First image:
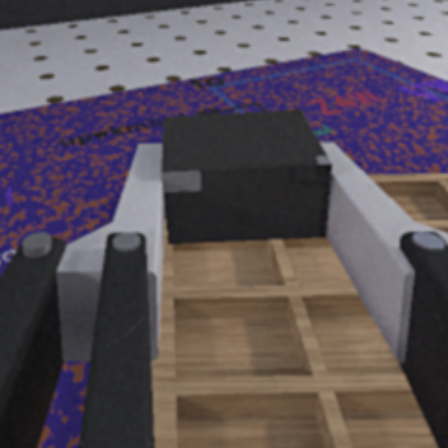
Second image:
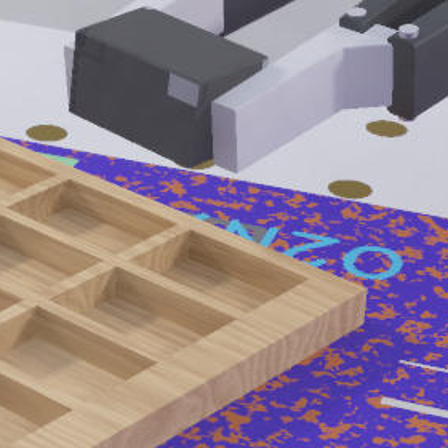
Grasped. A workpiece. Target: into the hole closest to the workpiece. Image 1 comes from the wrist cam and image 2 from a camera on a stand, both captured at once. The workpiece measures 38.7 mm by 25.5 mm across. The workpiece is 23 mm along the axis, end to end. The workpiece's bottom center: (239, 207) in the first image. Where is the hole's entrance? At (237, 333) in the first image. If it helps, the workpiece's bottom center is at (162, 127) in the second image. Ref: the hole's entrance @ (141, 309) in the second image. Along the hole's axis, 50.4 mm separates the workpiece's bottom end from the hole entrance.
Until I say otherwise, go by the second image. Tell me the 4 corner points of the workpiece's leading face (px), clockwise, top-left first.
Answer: (71, 113), (137, 88), (253, 141), (188, 169)
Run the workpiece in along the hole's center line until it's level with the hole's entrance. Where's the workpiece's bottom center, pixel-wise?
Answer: (151, 309)
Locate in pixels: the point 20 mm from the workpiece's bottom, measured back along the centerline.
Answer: (170, 51)
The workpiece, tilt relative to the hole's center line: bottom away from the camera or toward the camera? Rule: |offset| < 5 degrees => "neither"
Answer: neither
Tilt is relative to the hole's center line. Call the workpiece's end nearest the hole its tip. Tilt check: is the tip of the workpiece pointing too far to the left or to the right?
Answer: left
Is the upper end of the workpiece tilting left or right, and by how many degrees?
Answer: Right, 3 degrees
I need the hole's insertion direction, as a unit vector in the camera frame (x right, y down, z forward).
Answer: [-0.01, 0.90, 0.44]
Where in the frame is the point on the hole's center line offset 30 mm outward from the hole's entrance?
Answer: (148, 202)
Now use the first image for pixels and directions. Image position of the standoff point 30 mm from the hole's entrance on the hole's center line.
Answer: (241, 260)
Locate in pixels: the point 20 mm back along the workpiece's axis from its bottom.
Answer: (238, 144)
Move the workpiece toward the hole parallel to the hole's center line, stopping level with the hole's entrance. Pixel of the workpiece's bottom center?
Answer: (233, 338)
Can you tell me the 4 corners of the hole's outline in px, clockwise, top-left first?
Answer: (173, 298), (288, 295), (313, 375), (175, 378)
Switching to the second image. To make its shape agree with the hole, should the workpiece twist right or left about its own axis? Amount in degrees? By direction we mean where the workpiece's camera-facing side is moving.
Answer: Right, 1 degree
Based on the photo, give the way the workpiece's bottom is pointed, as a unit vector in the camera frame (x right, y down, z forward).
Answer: [-0.06, 0.88, 0.47]
